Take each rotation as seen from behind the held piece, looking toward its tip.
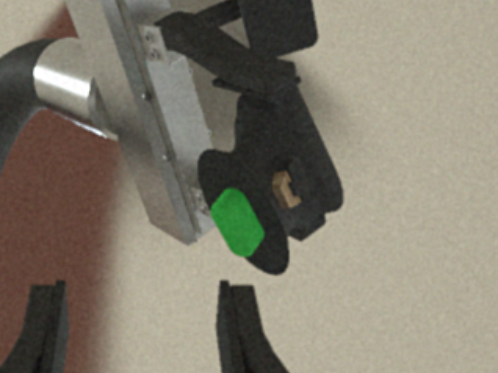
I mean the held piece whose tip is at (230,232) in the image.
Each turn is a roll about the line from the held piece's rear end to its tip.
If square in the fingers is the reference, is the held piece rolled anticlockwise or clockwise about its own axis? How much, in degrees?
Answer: clockwise, 14°
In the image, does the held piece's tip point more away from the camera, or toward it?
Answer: toward
